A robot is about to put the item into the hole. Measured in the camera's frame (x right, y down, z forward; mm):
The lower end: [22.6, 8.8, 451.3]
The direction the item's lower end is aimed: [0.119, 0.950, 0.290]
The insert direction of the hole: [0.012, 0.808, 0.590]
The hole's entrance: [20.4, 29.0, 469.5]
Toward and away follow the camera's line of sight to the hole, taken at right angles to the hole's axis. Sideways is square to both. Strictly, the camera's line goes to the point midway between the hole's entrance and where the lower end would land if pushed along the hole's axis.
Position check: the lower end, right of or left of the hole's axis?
Right
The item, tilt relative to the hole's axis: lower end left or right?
Right
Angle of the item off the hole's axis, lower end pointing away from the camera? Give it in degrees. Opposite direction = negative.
-19
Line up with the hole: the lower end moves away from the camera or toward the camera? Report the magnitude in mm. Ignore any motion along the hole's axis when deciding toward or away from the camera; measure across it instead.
2.6 mm away
